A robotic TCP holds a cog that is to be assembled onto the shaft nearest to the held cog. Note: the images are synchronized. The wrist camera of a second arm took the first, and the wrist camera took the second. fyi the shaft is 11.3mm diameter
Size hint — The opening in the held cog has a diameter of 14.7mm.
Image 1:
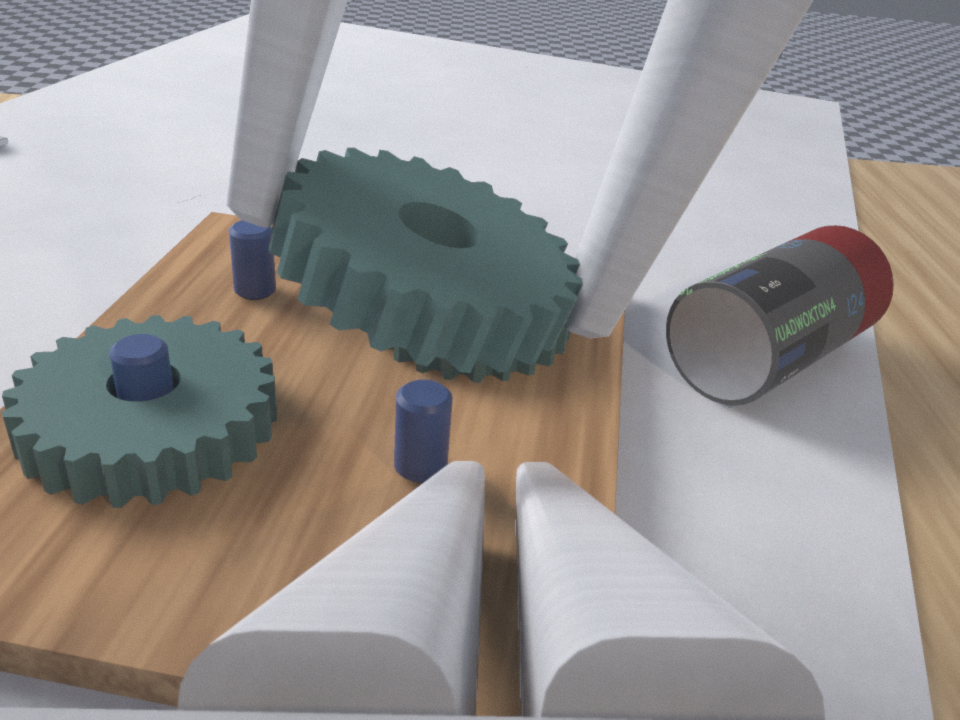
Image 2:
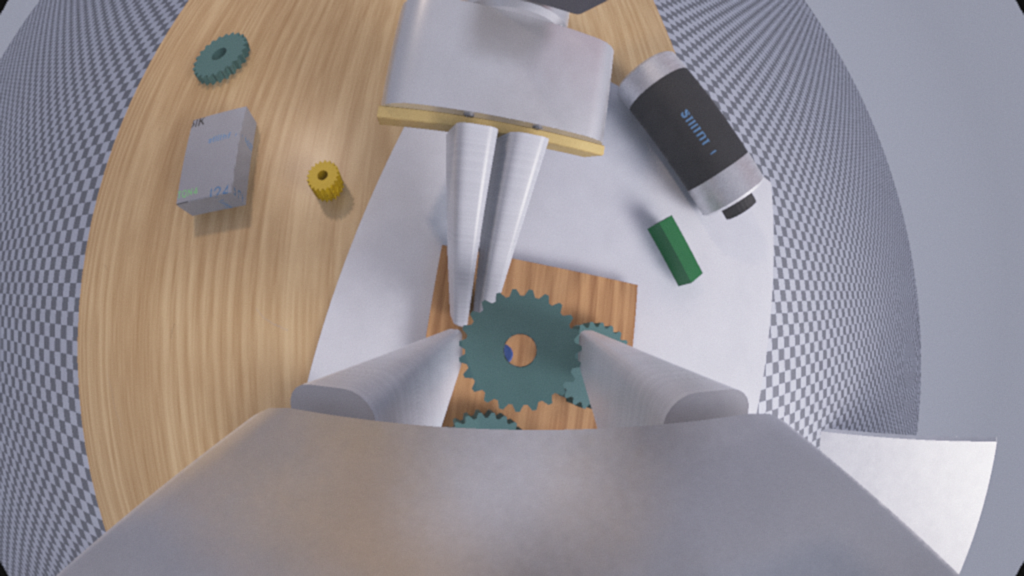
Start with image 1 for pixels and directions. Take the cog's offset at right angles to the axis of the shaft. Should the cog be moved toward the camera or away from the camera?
away from the camera

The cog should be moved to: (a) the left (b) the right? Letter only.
b

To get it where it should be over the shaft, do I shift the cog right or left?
right

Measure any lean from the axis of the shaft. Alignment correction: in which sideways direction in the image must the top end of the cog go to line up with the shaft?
Left
